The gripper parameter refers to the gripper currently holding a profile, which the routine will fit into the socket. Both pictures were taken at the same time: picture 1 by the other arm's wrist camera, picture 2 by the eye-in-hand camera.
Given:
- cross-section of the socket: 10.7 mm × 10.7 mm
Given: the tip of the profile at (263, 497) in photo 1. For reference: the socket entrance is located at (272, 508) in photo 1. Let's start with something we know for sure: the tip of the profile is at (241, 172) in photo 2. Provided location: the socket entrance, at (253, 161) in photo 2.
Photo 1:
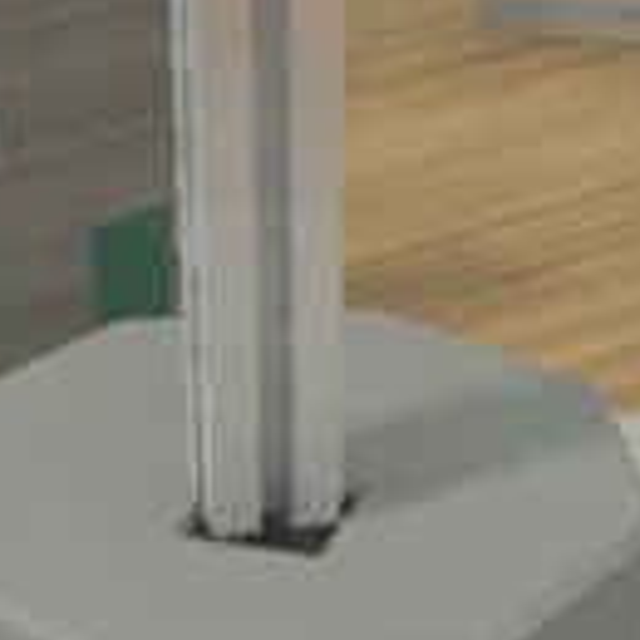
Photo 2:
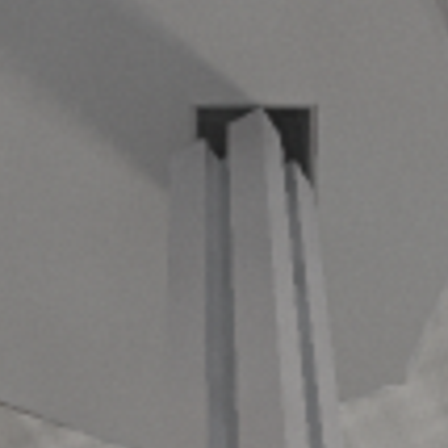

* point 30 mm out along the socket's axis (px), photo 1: (265, 134)
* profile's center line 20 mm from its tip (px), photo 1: (259, 258)
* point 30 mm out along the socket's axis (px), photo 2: (261, 330)
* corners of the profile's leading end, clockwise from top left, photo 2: (170, 155), (261, 106), (312, 189), (222, 237)
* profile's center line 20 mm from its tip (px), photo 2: (247, 279)
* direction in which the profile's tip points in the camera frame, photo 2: [-0.02, -0.25, 0.97]
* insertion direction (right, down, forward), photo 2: [-0.02, -0.26, 0.97]
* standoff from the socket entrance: 0.2 mm
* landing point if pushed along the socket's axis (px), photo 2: (241, 171)
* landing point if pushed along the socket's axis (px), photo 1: (264, 499)
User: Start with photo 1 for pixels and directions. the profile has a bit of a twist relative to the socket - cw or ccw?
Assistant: ccw
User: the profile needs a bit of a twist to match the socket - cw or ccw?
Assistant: cw
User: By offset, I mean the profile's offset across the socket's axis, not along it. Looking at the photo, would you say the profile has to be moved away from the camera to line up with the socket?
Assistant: No
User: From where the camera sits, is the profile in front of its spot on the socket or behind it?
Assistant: behind
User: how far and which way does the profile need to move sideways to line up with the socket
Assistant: 0.6 mm right
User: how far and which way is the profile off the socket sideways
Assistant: 0.6 mm left
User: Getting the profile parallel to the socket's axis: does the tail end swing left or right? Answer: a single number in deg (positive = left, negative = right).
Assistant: 0
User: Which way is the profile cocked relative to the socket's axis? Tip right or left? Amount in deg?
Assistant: 0 degrees
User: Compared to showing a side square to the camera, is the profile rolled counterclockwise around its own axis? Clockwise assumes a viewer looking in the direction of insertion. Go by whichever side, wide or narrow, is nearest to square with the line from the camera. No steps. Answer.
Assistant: yes
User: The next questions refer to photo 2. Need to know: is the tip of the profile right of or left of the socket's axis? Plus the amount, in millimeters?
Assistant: 1.2 mm left
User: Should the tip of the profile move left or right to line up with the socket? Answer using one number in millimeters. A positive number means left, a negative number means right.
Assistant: -1.2
